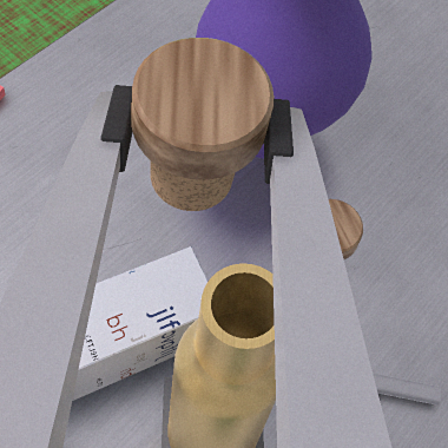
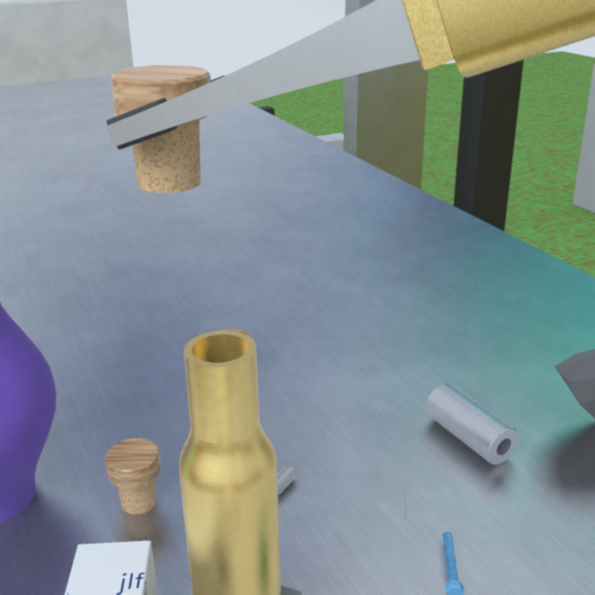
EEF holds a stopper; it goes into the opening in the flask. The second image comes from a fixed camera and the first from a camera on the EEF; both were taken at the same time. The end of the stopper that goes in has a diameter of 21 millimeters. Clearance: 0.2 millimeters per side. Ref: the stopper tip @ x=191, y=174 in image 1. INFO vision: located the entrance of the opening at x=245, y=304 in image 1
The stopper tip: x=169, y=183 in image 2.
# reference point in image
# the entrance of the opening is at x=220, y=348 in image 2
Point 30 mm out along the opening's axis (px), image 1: x=256, y=262
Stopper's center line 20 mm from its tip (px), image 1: x=198, y=128
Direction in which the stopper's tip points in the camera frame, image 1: [-0.13, 0.59, 0.80]
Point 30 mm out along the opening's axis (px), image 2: x=215, y=276
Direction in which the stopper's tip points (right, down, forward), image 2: [0.00, 0.90, 0.43]
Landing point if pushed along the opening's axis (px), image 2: x=187, y=373
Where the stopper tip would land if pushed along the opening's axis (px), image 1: x=180, y=293
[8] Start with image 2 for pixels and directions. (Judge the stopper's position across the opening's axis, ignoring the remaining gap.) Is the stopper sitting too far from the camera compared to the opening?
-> No
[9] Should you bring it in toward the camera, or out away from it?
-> Out away from it
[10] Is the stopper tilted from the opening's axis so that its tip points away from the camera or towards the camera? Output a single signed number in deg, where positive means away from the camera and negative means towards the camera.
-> -1
